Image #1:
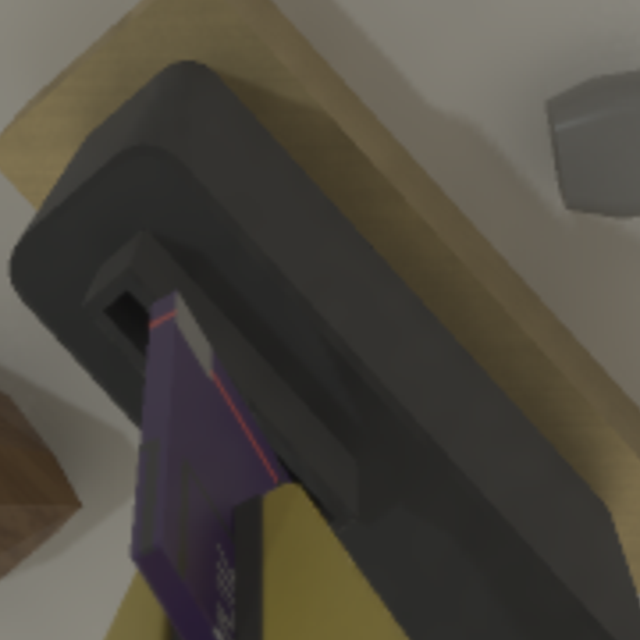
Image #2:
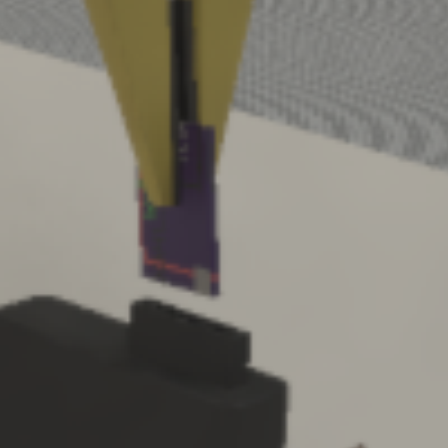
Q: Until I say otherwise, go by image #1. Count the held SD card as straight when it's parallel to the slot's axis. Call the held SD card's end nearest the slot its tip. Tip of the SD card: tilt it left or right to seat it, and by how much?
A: Right by 5°

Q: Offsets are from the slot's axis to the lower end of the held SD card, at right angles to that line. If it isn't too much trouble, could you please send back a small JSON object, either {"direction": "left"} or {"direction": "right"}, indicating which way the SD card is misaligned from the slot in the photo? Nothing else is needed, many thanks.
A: {"direction": "right"}

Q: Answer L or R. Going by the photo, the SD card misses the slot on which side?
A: R

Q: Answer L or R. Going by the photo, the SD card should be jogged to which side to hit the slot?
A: L

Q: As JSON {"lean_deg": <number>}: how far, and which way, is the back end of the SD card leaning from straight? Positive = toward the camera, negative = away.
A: {"lean_deg": -6}

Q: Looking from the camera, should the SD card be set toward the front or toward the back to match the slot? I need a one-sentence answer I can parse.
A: It should be set toward the back.

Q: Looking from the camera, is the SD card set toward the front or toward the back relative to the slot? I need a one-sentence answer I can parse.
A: It is set toward the front.

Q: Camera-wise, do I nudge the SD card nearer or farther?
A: farther

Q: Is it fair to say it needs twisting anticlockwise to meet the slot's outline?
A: Yes
